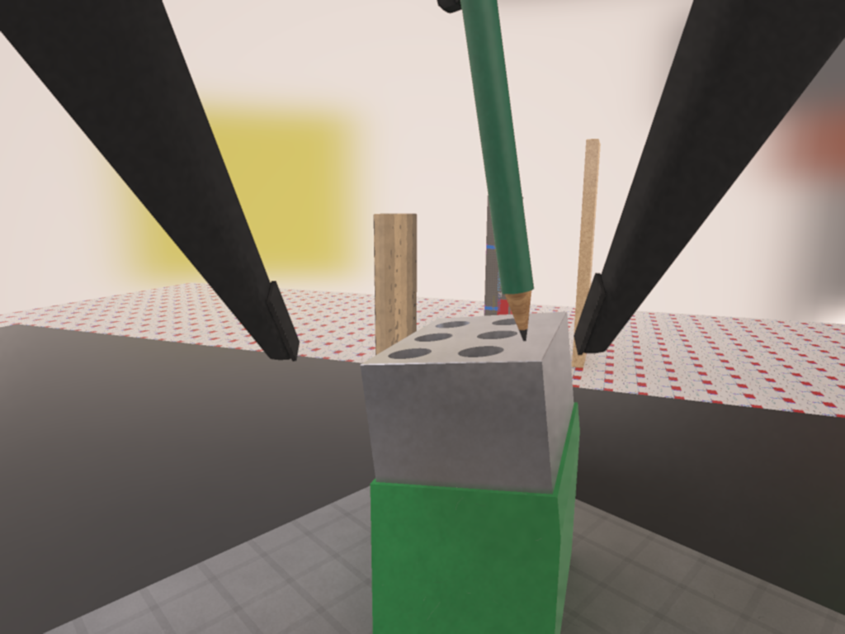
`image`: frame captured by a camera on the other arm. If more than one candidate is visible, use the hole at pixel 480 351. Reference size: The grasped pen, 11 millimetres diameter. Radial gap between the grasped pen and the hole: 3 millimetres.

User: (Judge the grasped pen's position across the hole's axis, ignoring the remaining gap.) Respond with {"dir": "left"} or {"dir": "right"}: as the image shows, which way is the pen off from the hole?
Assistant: {"dir": "right"}
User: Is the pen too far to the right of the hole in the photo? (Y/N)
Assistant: Y
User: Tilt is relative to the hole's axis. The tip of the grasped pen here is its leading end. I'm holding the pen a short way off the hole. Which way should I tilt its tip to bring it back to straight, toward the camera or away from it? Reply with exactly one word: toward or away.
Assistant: toward
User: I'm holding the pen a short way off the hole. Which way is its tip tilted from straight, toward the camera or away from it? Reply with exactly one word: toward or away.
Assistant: away
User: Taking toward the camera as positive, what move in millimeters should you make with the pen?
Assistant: -7.4 mm
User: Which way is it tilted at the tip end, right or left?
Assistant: right
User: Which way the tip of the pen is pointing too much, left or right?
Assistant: It points too much to the right.
